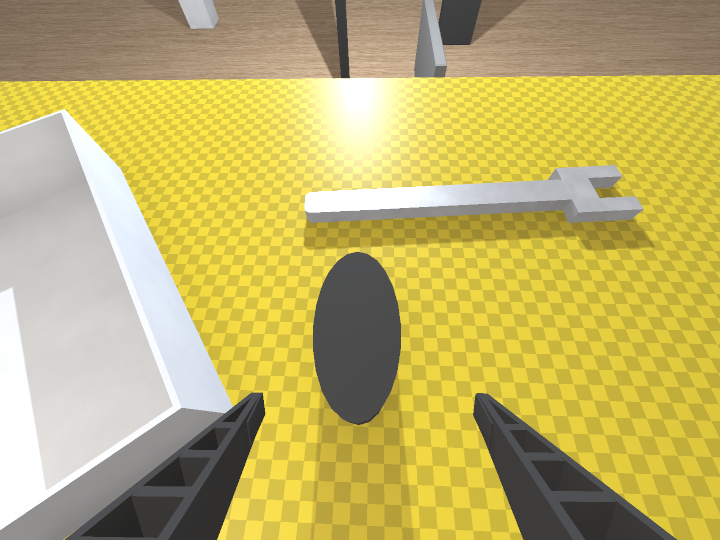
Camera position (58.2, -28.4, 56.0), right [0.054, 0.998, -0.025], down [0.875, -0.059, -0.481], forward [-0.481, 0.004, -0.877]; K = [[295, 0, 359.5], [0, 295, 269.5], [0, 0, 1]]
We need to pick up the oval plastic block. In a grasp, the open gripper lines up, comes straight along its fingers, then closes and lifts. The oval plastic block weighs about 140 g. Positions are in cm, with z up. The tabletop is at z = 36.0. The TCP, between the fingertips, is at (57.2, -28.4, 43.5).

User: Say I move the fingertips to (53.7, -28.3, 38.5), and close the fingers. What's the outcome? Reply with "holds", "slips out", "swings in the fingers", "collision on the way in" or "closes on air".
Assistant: holds

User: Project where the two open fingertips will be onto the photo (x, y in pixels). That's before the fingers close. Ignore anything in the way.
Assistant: (297, 346) and (434, 346)
